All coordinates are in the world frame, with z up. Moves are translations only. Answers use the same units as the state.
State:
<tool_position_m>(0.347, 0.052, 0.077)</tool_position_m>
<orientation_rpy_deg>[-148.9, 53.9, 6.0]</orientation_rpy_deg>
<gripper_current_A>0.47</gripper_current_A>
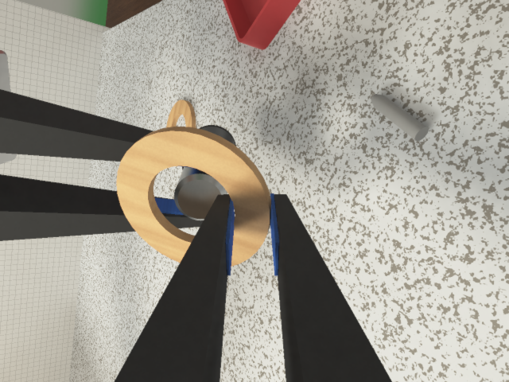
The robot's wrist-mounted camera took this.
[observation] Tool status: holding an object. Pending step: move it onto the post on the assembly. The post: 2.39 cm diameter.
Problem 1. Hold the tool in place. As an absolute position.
(0.347, 0.052, 0.077)
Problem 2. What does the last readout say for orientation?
[-148.9, 53.9, 6.0]
